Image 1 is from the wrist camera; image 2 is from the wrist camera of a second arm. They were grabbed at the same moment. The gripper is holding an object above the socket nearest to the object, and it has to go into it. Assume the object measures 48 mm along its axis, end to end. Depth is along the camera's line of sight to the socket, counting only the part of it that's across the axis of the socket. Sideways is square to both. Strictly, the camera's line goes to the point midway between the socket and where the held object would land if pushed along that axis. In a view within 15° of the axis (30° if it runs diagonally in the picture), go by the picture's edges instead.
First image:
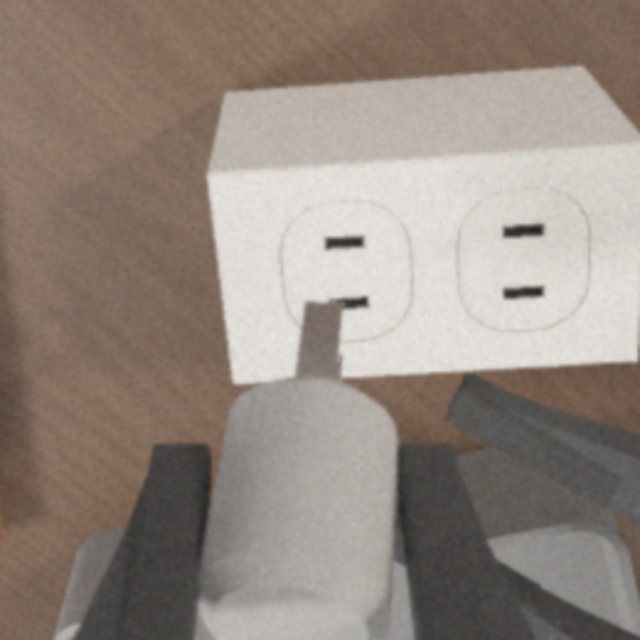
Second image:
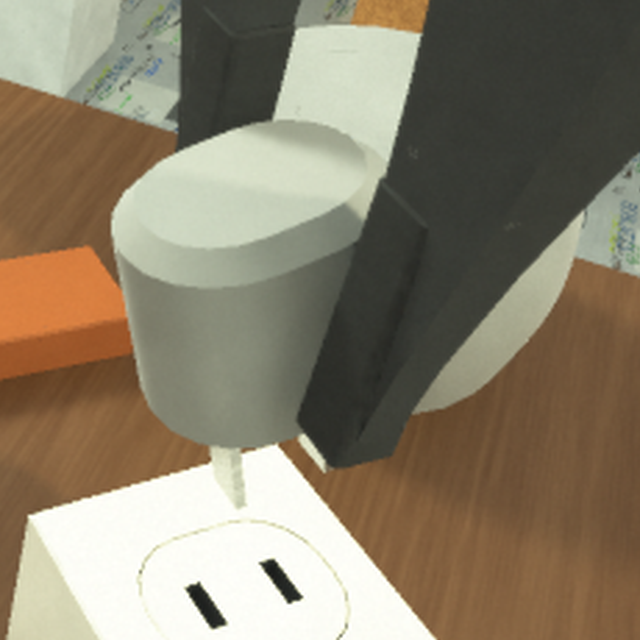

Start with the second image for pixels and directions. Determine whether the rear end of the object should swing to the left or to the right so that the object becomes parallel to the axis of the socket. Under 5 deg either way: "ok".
Right

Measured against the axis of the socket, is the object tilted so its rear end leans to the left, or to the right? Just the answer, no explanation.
Left

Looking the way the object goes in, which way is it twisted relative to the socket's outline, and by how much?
Clockwise, 4.4°

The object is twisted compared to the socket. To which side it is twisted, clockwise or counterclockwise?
Clockwise

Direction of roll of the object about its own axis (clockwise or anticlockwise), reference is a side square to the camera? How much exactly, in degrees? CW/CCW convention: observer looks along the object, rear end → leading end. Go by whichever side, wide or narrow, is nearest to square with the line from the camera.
25.8 deg anticlockwise

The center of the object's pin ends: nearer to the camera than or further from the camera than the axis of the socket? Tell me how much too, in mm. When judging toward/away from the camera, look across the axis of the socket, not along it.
4 mm further

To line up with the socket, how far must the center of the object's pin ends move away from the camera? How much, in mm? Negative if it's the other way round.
-4
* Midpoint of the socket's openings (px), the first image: (346, 273)
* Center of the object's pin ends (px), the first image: (324, 328)
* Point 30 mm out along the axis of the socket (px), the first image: (354, 374)
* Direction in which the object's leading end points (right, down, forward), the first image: [0.13, -0.60, 0.79]
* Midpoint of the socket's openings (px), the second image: (243, 592)
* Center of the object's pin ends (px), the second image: (273, 475)
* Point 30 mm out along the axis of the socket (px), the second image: (303, 451)
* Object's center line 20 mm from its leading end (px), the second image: (264, 369)
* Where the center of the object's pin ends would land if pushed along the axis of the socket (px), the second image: (237, 565)
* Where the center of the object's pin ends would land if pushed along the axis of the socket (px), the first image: (322, 266)

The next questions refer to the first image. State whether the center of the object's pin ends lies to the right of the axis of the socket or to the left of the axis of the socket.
Left

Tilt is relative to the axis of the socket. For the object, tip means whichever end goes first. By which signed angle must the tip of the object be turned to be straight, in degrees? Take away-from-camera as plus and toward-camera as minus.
+16.7°

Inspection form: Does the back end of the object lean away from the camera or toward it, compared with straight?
The back end leans 16.7° away from the camera.
